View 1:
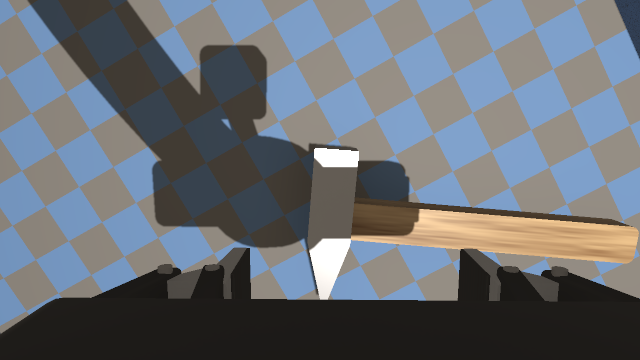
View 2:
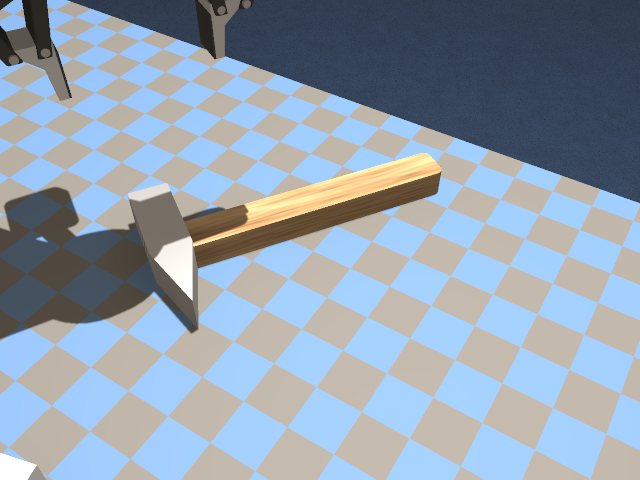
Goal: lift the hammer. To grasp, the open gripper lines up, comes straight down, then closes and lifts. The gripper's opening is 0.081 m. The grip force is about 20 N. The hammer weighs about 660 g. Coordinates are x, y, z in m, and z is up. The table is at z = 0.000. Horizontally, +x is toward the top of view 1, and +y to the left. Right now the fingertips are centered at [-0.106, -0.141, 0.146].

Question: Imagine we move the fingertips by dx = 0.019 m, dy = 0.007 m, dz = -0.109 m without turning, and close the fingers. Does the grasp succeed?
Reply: No.

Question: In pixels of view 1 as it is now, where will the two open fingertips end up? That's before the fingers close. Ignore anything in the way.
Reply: [270, 182] and [395, 182]

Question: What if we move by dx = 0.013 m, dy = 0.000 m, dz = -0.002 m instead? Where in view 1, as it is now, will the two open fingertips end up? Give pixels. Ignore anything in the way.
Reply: [250, 241] and [458, 242]

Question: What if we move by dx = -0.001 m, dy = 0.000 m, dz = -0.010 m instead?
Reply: [255, 267] and [451, 268]

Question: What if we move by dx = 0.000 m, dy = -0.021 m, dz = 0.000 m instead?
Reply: [305, 274] and [514, 275]
